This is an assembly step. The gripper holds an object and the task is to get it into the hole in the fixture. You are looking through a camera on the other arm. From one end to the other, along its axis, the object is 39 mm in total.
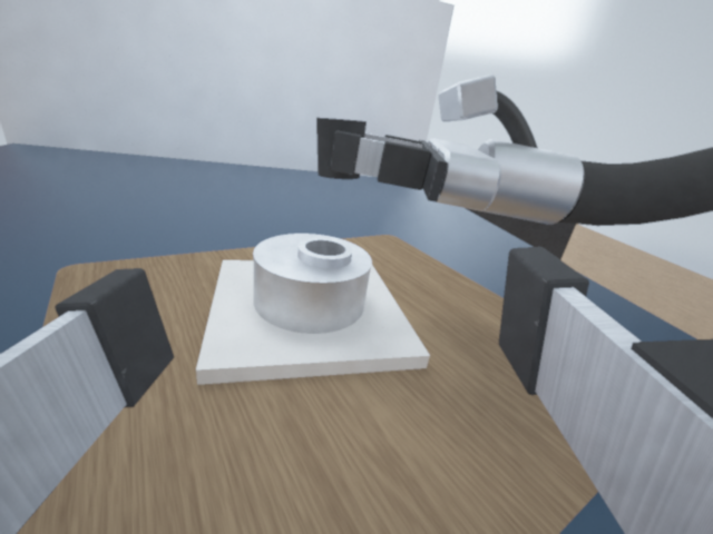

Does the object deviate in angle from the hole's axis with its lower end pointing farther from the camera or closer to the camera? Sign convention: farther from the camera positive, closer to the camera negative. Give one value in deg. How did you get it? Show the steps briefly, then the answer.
If it were straight, the object would be seen about 80° from end-on
It's seen about 82° from end-on
Its rear end leans 82 - 80 = 2° farther from the camera, so its lower end points closer to the camera
=> -2
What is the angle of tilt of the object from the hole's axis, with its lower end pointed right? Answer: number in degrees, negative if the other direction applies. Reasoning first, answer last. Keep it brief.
Lower end at [338, 176]
30 mm back along its center line: [340, 133]
If it were straight, that would be at [343, 134]
The difference has a component of 2.6 px left
At about 1.39 px/mm, that's 2.6 / 1.39 = 1.9 mm
Its rear end leans asin(1.9 / 30) = 4° that way, so its lower end points right
=> 4
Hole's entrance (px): [325, 247]
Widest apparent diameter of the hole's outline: 41 px
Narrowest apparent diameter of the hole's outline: 15 px
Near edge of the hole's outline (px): [324, 255]
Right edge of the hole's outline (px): [345, 249]
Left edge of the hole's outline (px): [305, 245]
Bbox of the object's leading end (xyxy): [317, 173, 359, 179]
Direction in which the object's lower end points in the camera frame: [-0.07, 0.92, 0.38]
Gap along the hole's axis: 59.9 mm
